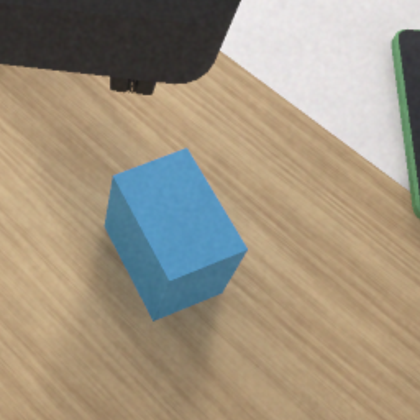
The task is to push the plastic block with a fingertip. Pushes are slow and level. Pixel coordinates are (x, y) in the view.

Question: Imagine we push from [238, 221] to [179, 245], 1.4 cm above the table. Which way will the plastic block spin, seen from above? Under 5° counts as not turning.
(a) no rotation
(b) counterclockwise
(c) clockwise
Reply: a
